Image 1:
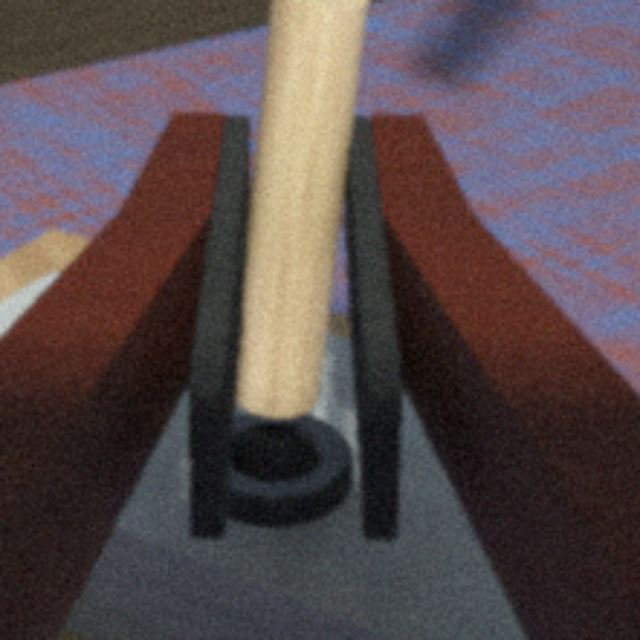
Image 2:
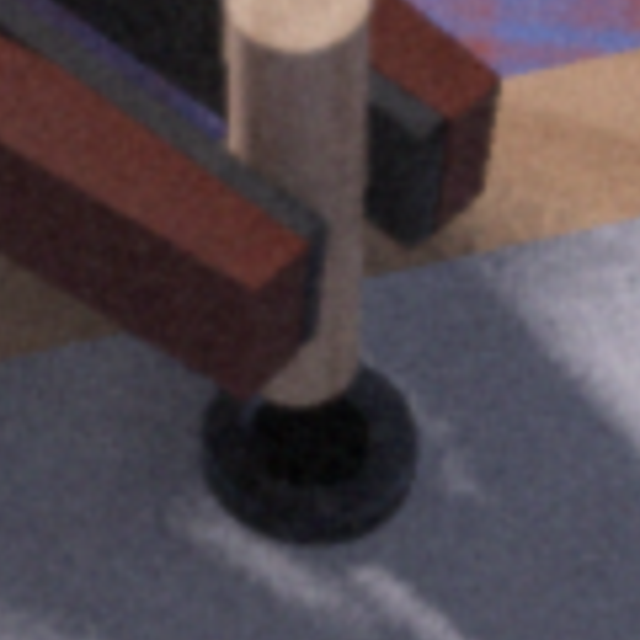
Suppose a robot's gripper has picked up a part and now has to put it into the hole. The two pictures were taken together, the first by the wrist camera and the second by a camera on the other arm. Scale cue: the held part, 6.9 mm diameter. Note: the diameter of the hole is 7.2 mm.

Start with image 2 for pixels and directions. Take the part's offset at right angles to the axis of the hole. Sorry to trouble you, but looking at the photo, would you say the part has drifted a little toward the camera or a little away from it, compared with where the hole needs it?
away

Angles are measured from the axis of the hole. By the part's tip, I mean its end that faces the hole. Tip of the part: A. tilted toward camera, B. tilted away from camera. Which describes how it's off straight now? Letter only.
B

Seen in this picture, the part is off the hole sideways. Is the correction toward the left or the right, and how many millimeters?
Toward the right, 1 mm

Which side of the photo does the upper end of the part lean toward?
The left.

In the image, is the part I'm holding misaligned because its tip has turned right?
Yes

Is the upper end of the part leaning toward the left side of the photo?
Yes
